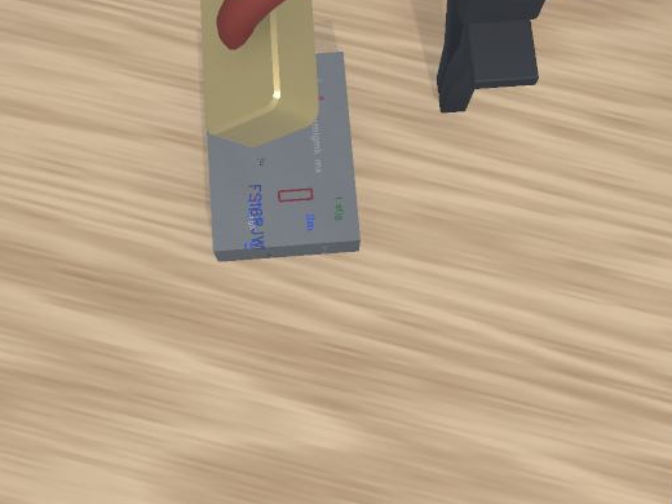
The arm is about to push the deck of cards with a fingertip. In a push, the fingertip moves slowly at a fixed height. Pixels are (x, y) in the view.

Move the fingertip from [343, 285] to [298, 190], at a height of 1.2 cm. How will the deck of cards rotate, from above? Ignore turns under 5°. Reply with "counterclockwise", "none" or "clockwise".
none
